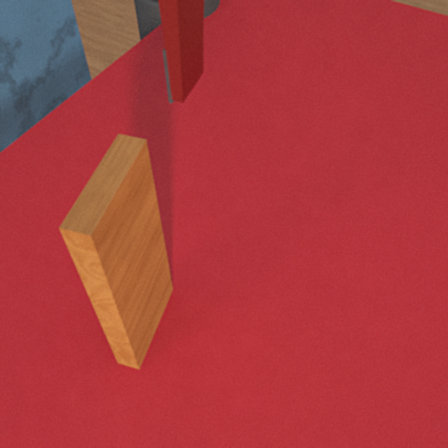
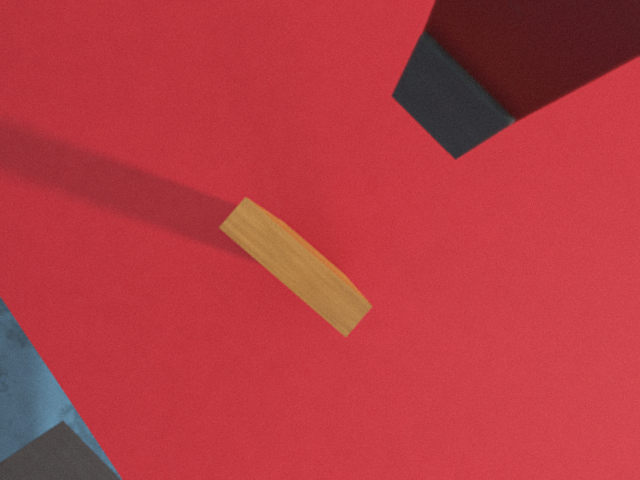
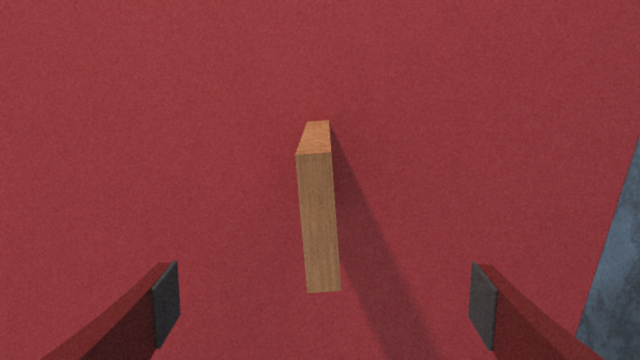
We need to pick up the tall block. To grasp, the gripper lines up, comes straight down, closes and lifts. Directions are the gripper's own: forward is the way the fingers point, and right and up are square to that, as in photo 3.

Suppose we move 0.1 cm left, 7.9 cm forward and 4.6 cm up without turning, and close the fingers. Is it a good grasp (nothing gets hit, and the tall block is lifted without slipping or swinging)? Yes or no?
No

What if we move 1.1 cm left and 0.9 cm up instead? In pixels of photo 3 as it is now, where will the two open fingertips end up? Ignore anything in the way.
(136, 255) and (430, 257)

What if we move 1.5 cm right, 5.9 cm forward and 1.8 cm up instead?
(259, 180) and (468, 180)

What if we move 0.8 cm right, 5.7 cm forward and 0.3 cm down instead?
(242, 233) and (447, 234)

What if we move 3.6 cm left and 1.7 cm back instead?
(10, 315) and (338, 317)
